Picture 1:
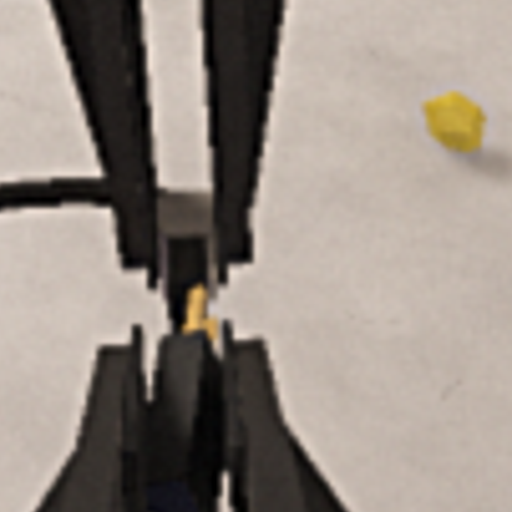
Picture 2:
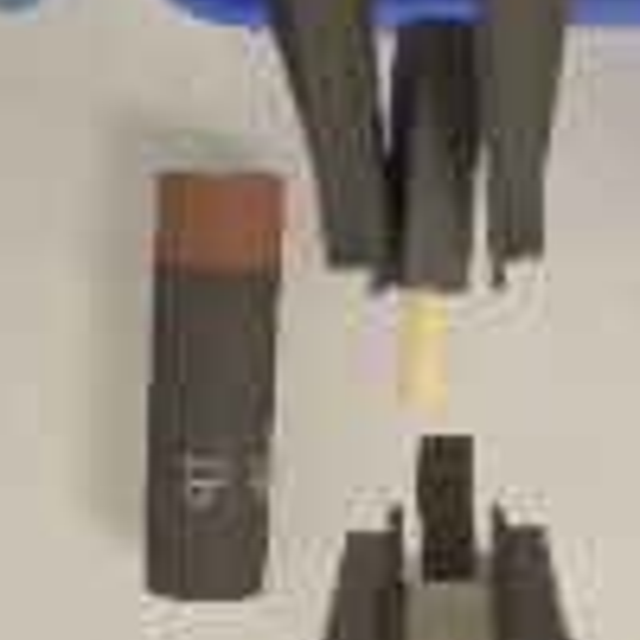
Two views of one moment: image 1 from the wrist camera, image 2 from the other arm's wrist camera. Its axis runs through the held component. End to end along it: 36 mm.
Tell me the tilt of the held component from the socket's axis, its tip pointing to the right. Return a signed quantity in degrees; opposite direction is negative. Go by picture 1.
5
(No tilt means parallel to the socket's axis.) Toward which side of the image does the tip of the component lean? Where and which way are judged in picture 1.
Right
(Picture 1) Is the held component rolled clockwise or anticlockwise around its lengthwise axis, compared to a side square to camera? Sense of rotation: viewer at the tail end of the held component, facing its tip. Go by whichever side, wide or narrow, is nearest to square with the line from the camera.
anticlockwise
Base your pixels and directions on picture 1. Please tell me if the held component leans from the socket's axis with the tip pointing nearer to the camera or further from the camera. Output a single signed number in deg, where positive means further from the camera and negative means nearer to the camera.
-9
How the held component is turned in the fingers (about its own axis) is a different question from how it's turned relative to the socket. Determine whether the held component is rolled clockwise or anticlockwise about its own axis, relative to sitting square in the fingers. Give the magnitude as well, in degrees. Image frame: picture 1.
Hard to tell from this view: somewhere between 4 degrees anticlockwise and 34 degrees anticlockwise. A closer look or another angle would help.
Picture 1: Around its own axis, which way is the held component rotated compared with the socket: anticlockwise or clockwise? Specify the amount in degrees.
Unclear from this view: somewhere between 9 degrees clockwise and 20 degrees anticlockwise. I'd look again from closer, or from another side.
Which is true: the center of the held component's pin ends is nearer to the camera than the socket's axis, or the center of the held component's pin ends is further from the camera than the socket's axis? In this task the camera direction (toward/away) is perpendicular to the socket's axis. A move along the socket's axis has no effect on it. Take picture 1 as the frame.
nearer
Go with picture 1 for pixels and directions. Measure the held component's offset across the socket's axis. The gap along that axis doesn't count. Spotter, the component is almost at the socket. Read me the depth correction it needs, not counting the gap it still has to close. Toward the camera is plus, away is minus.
-4 mm
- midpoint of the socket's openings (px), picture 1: (187, 311)
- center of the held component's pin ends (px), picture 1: (205, 306)
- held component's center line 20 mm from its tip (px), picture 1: (189, 415)
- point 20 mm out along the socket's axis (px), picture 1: (185, 398)
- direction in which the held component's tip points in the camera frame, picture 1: [0.10, -0.73, 0.68]
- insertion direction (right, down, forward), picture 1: [0.01, -0.62, 0.79]
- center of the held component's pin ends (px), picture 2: (413, 405)
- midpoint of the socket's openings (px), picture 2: (444, 449)
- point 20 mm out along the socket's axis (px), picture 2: (437, 242)
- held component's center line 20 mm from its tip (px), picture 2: (428, 190)
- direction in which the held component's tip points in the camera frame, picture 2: [-0.07, 0.97, 0.22]
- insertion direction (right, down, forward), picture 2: [0.03, 0.93, 0.36]
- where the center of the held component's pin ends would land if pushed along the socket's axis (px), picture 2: (415, 461)
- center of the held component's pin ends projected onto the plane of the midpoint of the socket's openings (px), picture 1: (205, 284)
